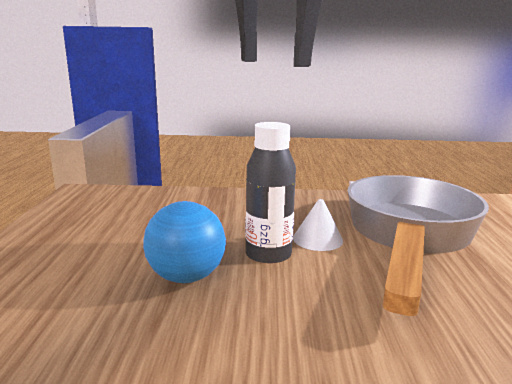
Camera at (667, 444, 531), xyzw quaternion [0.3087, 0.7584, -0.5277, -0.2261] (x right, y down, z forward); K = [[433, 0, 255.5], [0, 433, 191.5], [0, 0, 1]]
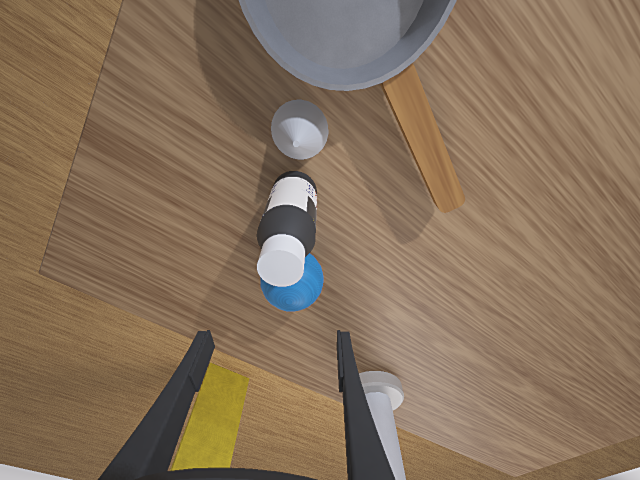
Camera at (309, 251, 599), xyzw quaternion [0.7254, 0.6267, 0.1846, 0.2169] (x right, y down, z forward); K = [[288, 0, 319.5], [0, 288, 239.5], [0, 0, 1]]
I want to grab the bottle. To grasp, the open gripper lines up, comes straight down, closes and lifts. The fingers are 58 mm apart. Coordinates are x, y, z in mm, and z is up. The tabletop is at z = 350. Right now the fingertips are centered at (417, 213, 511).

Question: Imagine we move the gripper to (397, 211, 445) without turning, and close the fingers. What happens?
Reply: A finger catches its edge, and pushes it aside.

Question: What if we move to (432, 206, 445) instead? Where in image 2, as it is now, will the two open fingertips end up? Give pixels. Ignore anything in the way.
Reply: (240, 273) and (324, 273)

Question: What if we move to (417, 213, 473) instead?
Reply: (233, 283) and (333, 283)
